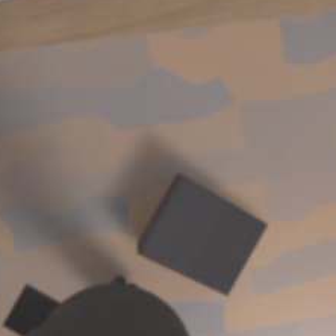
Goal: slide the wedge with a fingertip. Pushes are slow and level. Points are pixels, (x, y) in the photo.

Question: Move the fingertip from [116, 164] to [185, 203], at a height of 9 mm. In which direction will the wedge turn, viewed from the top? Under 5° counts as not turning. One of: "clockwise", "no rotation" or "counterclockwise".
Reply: clockwise
